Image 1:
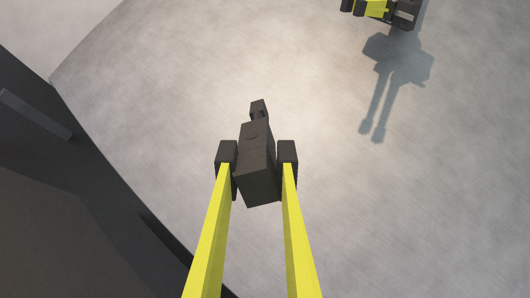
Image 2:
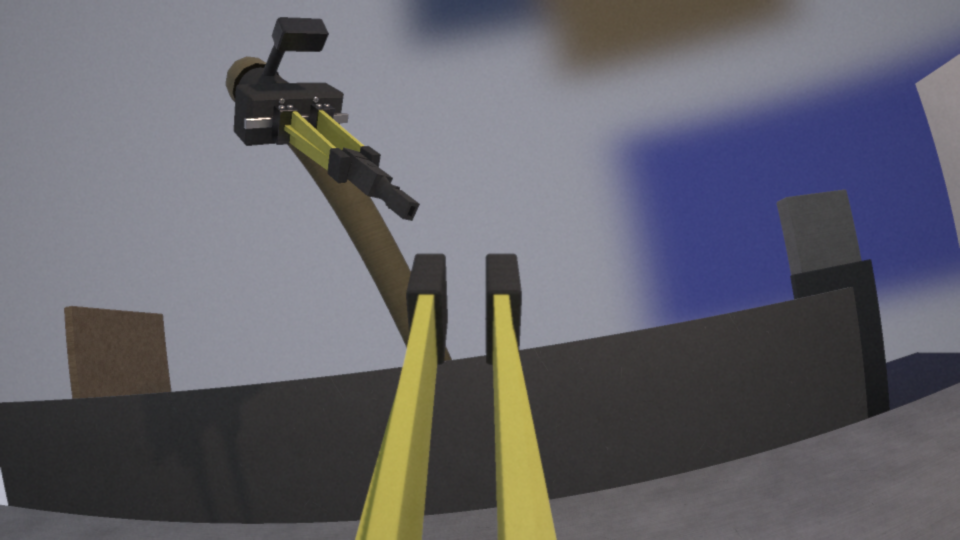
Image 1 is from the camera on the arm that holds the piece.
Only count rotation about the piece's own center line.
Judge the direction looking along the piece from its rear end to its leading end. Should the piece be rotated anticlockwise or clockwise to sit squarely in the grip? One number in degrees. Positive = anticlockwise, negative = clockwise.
-17
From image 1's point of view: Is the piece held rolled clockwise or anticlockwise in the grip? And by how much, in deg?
anticlockwise, 17°
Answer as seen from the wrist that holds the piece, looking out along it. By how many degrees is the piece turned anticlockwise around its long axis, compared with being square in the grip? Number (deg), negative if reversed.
17
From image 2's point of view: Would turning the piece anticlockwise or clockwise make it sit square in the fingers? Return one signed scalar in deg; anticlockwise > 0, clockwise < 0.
17
